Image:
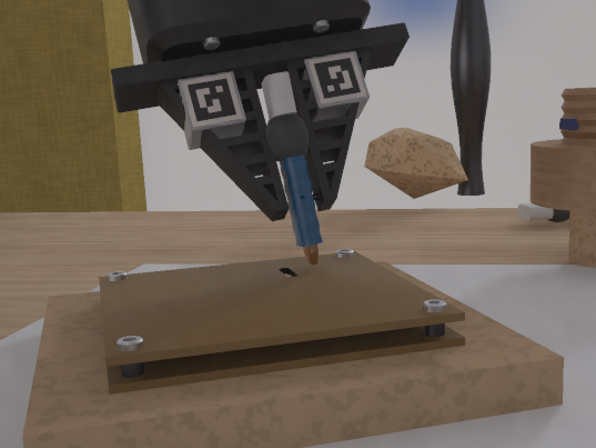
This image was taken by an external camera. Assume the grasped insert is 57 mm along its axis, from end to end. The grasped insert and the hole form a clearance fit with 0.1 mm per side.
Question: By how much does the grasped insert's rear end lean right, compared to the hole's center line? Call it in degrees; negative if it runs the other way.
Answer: -9
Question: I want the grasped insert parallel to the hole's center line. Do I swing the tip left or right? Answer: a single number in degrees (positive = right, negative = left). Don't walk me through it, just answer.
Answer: -9
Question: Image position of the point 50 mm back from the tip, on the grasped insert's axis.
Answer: [279, 102]
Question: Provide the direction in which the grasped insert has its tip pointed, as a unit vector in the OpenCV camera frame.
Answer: [0.20, 0.98, 0.08]
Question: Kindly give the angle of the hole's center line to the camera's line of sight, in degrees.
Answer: 77°
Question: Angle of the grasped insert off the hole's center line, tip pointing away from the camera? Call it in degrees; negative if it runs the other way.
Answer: -8
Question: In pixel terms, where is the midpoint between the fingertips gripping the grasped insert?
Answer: [304, 210]
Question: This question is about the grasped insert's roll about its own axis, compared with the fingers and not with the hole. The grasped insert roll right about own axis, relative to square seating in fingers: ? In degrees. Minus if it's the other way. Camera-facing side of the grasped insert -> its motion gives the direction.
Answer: -6
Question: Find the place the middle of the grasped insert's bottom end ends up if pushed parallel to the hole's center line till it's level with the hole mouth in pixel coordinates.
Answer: [313, 268]
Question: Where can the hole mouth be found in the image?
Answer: [288, 272]
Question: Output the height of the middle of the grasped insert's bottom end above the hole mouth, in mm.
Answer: 2 mm
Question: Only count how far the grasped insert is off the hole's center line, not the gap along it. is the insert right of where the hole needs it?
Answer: yes
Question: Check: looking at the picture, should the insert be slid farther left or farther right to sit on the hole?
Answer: Farther left
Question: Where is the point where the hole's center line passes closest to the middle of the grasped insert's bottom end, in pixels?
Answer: [287, 267]
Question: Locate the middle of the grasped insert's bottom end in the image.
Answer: [313, 263]
